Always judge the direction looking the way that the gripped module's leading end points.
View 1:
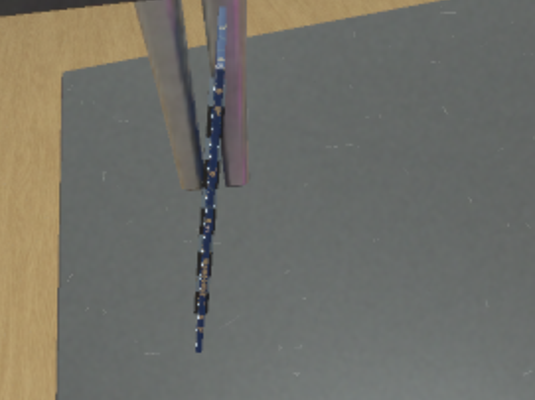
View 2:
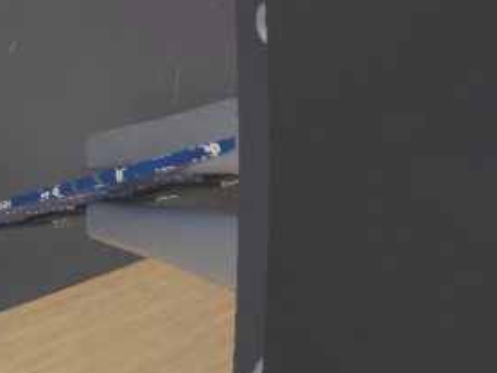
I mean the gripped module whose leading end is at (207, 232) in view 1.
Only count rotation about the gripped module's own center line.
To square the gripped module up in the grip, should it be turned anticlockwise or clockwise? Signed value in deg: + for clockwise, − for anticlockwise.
11
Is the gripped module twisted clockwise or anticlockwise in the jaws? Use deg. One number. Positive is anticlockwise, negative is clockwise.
11
